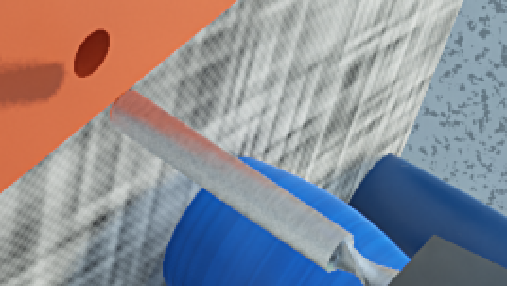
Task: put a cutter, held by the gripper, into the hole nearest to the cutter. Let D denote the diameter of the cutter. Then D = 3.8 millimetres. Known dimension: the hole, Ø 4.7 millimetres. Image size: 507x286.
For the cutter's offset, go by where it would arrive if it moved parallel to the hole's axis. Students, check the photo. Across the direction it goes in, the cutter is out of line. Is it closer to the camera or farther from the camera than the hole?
Farther
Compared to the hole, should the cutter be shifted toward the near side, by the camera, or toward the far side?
Toward the near side, 1 mm.
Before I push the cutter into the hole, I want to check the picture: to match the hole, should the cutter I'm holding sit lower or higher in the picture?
higher
